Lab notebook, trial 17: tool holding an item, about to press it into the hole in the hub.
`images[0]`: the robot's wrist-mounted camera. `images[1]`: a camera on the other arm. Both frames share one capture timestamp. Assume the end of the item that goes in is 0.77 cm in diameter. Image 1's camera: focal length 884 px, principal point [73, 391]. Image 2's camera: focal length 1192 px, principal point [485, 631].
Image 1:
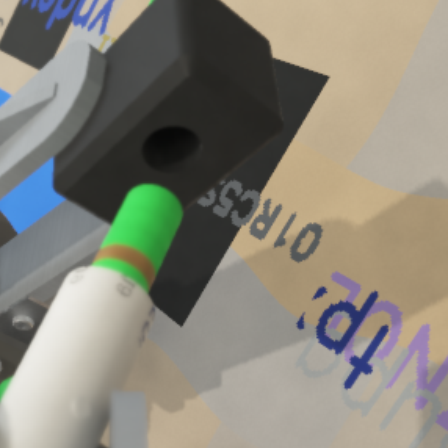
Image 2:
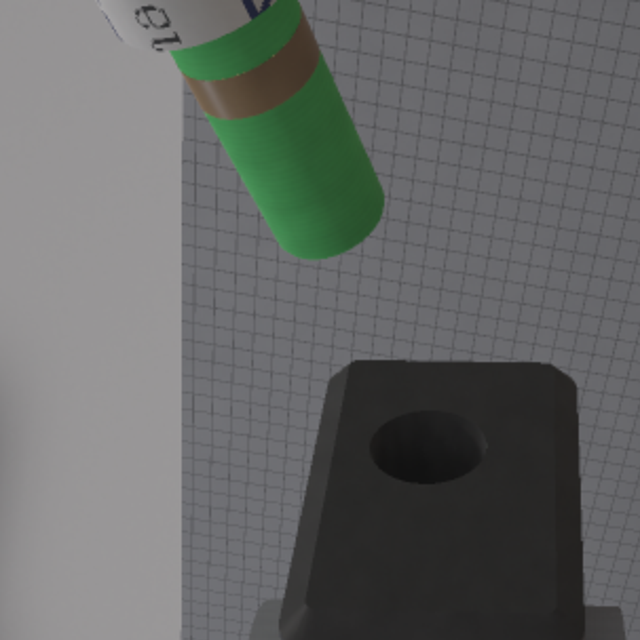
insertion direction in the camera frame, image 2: [0.00, 0.68, 0.74]
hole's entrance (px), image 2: [428, 446]
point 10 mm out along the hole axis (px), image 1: [174, 198]
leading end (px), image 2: [331, 218]
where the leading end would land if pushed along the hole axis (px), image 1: [152, 120]
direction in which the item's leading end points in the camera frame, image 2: [0.28, 0.47, 0.84]
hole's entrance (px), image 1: [171, 150]
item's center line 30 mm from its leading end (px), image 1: [68, 385]
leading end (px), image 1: [155, 206]
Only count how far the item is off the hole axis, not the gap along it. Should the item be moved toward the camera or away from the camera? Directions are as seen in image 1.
away from the camera
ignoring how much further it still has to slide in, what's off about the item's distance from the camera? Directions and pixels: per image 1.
it's too close
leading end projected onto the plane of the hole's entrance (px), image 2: [353, 427]
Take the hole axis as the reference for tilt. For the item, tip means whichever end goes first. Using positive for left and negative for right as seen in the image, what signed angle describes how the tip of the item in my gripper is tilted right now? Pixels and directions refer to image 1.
-20.5°
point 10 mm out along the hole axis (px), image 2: [422, 330]
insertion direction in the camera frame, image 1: [0.03, -0.83, 0.56]
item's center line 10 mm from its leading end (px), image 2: [265, 88]
